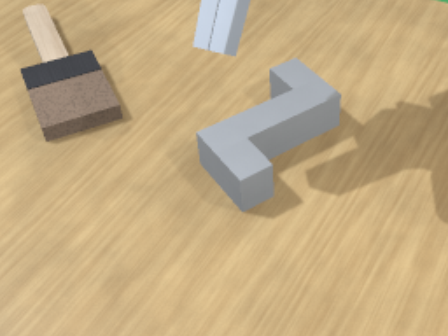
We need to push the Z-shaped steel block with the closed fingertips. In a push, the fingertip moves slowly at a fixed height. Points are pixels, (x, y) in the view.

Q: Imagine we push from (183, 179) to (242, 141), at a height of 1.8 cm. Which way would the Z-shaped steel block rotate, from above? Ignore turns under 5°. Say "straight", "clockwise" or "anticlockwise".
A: straight
